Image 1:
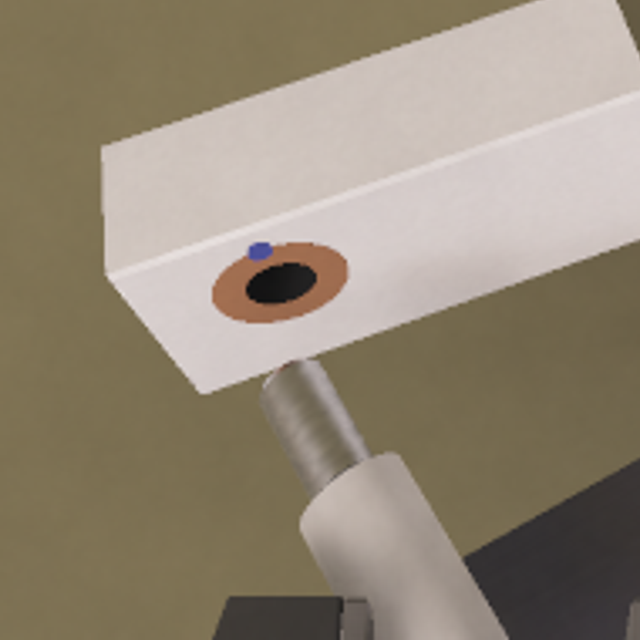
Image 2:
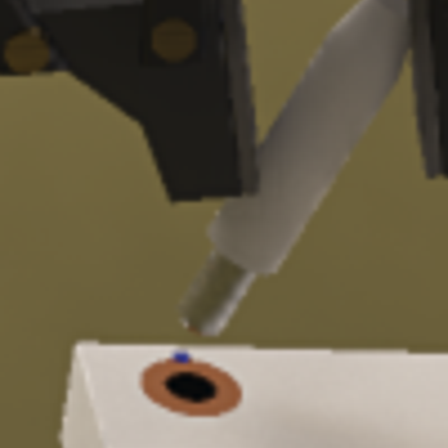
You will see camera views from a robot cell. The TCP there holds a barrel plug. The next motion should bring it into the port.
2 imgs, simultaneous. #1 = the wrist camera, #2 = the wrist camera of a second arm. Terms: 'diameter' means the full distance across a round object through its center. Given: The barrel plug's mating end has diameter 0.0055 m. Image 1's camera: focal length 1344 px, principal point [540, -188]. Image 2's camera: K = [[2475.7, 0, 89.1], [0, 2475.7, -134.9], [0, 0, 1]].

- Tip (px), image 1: [285, 376]
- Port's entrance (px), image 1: [281, 283]
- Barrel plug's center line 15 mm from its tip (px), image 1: [378, 541]
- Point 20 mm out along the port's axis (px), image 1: [315, 521]
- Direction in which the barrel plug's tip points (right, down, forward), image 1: [-0.57, -0.56, 0.61]
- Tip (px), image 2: [196, 323]
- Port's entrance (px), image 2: [191, 387]
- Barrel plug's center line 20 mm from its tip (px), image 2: [283, 184]
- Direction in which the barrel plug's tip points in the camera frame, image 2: [-0.45, 0.82, 0.36]
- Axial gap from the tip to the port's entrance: 8.2 mm
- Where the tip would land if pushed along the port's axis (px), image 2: [184, 386]
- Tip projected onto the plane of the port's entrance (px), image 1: [273, 285]
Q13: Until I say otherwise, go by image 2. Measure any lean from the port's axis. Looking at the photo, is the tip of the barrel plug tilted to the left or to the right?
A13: To the left.
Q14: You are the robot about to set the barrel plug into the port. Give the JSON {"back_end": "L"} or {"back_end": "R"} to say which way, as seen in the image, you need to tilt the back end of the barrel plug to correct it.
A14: {"back_end": "L"}
